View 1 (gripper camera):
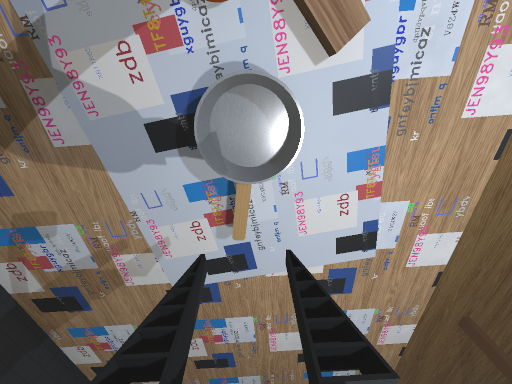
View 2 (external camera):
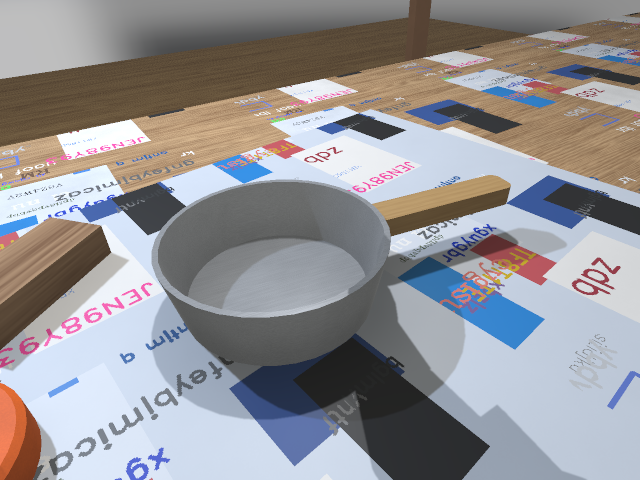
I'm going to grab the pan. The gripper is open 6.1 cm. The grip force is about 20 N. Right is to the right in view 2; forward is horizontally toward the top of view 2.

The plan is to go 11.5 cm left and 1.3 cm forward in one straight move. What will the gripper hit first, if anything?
Nothing
